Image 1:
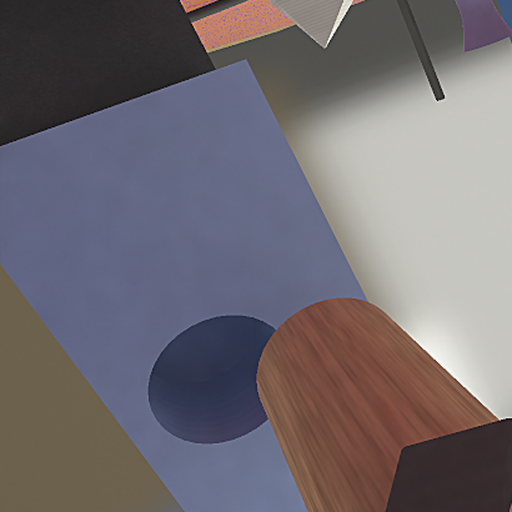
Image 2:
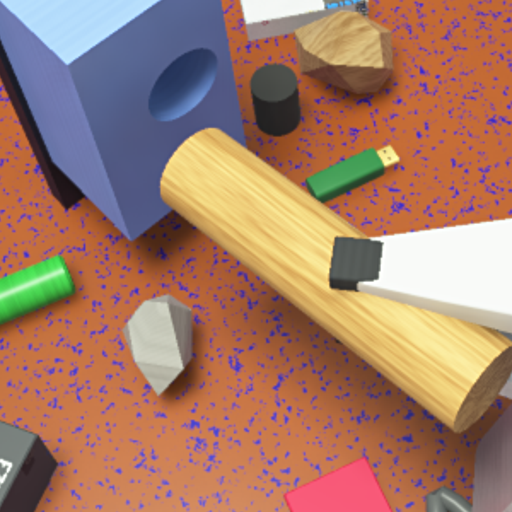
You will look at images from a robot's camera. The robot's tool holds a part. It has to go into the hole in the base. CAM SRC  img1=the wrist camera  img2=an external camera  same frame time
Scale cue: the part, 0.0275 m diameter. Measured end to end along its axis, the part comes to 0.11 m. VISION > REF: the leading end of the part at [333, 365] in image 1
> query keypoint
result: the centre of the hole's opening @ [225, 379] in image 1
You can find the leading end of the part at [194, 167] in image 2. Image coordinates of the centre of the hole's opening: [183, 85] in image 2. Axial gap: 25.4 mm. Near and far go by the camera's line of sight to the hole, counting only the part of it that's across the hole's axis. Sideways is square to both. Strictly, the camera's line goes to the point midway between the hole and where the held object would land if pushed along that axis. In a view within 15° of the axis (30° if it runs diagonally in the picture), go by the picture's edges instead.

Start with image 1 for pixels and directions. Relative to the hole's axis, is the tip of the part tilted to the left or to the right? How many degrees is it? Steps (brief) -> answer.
Tip at [333, 365]
30 mm back along its center line: [390, 446]
If it were straight, that would be at [398, 427]
The difference has a component of 8.6 px to the left
At about 6.45 px/mm, that's 8.6 / 6.45 = 1.3 mm
Its rear end leans asin(1.3 / 30) = 2° that way, so its tip points to the right
So: Right, 2°
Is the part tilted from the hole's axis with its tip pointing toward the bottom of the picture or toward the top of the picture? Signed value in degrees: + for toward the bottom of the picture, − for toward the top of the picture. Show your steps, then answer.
Tip at [333, 365]
30 mm back along its center line: [390, 446]
If it were straight, that would be at [398, 427]
The difference has a component of 16.6 px toward the bottom of the picture
At about 6.17 px/mm, that's 16.6 / 6.17 = 2.7 mm
Its rear end leans asin(2.7 / 30) = 5° that way, so its tip points toward the top of the picture
So: -5
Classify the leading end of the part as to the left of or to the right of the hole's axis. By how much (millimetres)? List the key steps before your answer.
Tip at [333, 365], hole at [225, 379]
Gap along the axis ≈ 25.4 mm
Pushed straight in, it lands at [296, 330]
Its miss has a component of 74.8 px to the right
Scale that way ≈ 4.96 px/mm
Offset = 74.8 / 4.96 = 15.1 mm
So: Right, 15.1 mm
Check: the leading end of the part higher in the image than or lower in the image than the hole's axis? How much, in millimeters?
Higher, 7.7 mm
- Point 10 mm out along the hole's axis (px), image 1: [234, 395]
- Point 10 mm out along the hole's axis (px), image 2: [204, 103]
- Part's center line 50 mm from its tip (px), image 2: [315, 259]
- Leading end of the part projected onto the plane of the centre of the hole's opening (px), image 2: [142, 118]
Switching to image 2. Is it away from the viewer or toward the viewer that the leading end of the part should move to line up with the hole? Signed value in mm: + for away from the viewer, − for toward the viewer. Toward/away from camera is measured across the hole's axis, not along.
4.4
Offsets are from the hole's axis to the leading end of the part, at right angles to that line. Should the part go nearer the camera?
No
